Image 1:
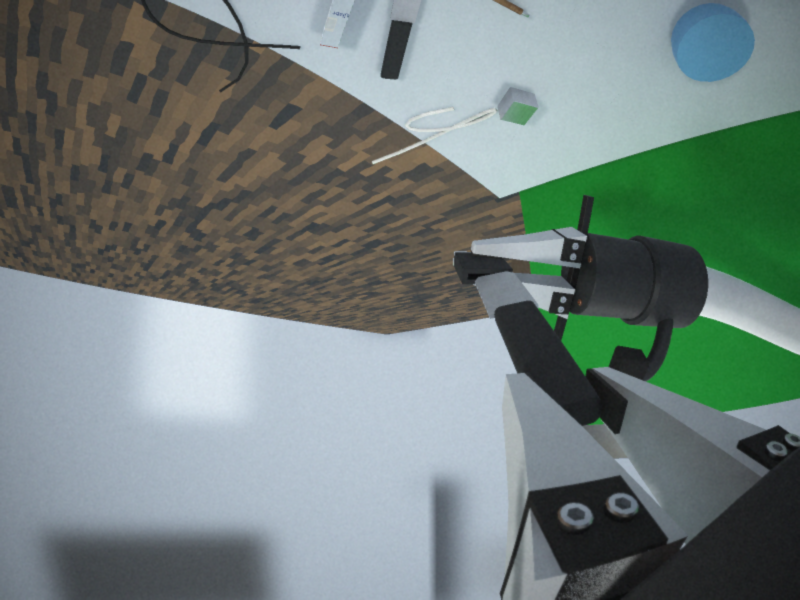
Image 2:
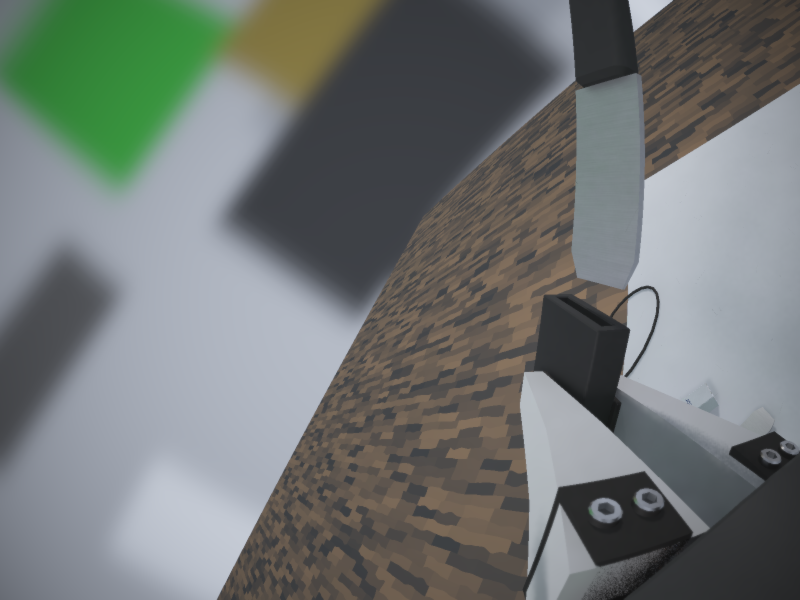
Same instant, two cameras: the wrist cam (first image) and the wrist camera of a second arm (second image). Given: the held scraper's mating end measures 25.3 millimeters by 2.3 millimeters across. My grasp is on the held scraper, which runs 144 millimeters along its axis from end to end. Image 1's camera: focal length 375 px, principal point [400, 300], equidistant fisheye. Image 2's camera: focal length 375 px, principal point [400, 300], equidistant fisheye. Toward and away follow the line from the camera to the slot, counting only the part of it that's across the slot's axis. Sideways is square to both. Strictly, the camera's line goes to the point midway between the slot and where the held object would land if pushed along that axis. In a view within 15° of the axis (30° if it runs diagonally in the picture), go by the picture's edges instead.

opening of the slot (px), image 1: [487, 276]
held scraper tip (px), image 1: [492, 275]
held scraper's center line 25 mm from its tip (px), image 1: [500, 288]
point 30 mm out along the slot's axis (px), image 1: [499, 294]
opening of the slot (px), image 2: [583, 309]
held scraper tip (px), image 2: [599, 283]
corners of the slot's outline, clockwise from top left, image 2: [557, 297], [568, 296], [614, 325], [601, 325]
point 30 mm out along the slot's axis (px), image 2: [593, 207]
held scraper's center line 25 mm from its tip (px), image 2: [607, 197]
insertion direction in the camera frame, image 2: [0.00, 0.96, 0.28]
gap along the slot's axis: 8.3 mm
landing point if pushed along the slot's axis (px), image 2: [596, 310]
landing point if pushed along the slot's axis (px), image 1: [489, 270]
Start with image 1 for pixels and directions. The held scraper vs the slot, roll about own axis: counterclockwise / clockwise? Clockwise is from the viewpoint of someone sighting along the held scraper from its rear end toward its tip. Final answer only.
counterclockwise
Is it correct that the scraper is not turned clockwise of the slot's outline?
Yes
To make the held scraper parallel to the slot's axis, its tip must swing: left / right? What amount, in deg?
4 degrees left
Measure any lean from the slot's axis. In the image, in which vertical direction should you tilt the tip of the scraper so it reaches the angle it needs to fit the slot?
Up
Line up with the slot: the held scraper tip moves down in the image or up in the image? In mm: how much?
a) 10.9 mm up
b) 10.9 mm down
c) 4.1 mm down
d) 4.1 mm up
c
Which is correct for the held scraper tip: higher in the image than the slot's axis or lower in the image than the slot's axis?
higher
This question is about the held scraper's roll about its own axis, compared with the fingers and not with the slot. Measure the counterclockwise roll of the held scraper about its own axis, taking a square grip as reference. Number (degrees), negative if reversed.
13
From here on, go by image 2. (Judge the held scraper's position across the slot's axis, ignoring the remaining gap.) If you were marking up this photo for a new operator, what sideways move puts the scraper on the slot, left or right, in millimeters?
Left, 3.9 mm
